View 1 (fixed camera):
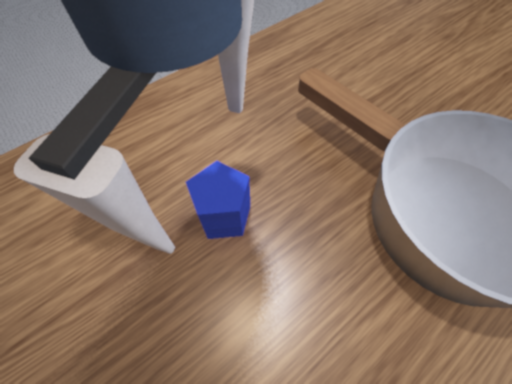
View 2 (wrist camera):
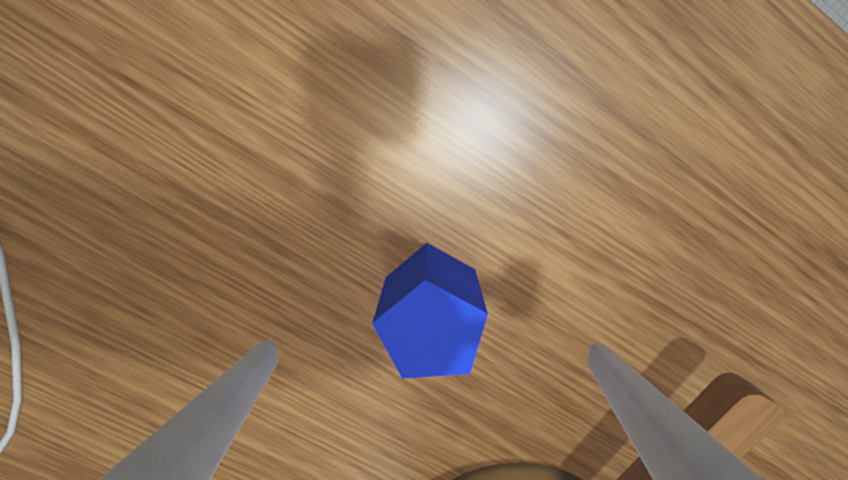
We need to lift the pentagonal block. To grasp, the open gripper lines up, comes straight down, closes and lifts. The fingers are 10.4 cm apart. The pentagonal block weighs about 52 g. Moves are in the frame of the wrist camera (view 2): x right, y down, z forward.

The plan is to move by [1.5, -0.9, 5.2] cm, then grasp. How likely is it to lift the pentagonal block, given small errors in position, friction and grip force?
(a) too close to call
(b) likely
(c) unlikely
b

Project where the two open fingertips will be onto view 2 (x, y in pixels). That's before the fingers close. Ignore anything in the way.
[350, 301] and [571, 303]

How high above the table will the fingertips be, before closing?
1.2 cm

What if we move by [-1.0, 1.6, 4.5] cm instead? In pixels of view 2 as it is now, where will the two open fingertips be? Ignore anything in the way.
[292, 358] and [523, 360]

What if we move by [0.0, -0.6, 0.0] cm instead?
[276, 334] and [588, 336]
